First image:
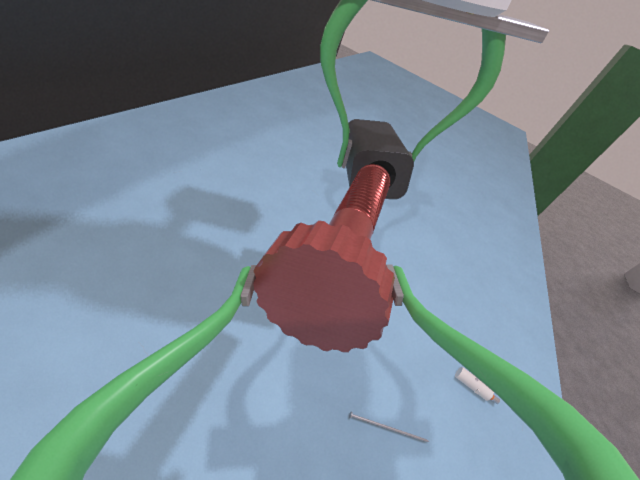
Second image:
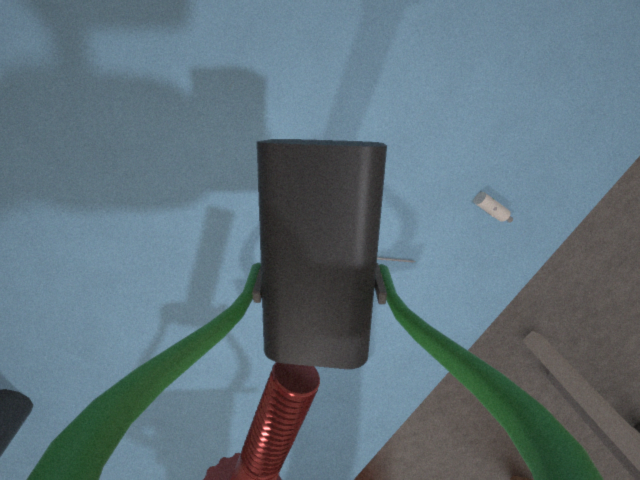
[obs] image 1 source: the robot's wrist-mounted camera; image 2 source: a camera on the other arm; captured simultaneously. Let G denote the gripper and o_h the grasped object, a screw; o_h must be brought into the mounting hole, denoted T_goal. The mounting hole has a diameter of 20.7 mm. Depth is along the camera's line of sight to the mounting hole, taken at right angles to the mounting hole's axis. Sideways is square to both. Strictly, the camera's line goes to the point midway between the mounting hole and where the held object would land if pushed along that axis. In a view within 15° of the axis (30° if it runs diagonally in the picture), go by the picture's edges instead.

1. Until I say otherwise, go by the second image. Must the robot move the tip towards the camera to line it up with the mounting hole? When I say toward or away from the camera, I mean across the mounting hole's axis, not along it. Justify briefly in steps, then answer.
The second image: tip at [297, 373], mounting hole at [315, 337]
The first image: tip at [373, 180], mounting hole at [378, 176]
Let g be the gap along the axis, d the offset away from the second image's camera, and s the offset to the right in the second image
s ≈ -6.6 mm
In the second image it looks 13.5 mm out along the axis: 0.81 g - 0.58 d - 0.02 s = 13.5
In the first image it looks 0.7 mm out along the axis: 0.42 g + 0.72 d + 0.55 s = 0.7
Solving: g = 14.7 mm, d = -2.5 mm
Final answer: no
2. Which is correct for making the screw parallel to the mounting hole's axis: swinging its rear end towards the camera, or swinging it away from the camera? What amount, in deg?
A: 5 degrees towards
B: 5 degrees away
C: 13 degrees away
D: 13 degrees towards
A
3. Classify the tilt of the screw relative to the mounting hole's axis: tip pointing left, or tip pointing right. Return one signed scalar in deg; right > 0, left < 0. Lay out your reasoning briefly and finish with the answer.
Tip at [297, 373]
50 mm back along its center line: [263, 453]
If it were straight, that would be at [296, 467]
The difference has a component of 33.8 px left
At about 2.29 px/mm, that's 33.8 / 2.29 = 14.8 mm
Its rear end leans asin(14.8 / 50) = 17° that way, so its tip points right
Final answer: 17
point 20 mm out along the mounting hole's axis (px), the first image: [384, 190]
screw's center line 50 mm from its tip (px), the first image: [352, 224]
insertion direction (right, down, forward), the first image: [0.00, -0.56, 0.83]
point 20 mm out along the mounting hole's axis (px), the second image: [313, 380]
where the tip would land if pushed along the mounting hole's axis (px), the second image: [297, 341]
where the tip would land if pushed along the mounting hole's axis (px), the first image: [370, 170]
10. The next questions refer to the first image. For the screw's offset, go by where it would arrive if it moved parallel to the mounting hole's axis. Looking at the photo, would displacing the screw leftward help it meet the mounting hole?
No
